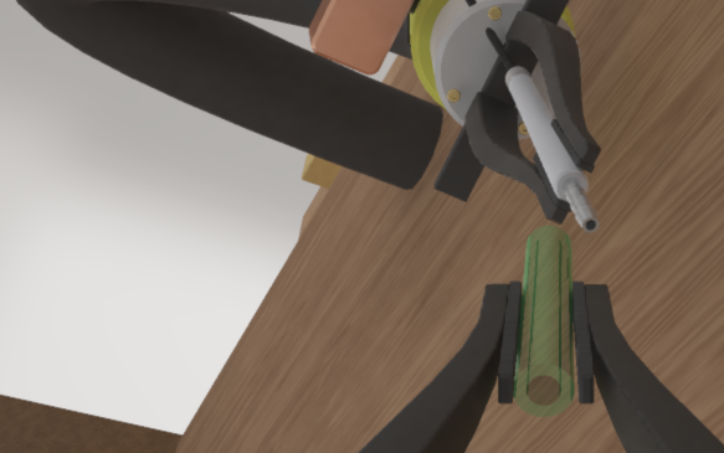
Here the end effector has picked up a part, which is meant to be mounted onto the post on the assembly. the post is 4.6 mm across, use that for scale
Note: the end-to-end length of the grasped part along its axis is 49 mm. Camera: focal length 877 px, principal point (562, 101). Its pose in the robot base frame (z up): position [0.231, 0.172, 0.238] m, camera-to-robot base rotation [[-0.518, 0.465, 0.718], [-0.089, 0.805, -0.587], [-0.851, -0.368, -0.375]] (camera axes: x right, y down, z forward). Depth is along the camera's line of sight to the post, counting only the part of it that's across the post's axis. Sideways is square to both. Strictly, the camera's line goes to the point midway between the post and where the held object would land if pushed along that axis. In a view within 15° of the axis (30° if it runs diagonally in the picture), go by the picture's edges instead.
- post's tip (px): (590, 225)
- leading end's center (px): (549, 245)
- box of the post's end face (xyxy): [582, 217, 599, 232]
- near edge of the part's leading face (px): (540, 226)
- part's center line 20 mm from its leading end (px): (547, 294)
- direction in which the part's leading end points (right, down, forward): [0.00, -0.27, 0.96]
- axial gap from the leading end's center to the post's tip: 8 mm
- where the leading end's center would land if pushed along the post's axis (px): (543, 229)
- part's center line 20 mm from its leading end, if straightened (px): (566, 292)
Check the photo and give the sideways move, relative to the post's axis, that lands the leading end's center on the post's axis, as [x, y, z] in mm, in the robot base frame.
[-4.3, -2.3, -8.7]
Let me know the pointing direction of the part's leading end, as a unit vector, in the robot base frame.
[0.57, -0.78, -0.26]
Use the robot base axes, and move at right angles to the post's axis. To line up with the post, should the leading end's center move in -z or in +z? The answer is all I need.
-z
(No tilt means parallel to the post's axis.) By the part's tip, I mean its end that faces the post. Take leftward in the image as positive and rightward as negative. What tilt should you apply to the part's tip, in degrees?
9°
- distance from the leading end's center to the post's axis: 10 mm
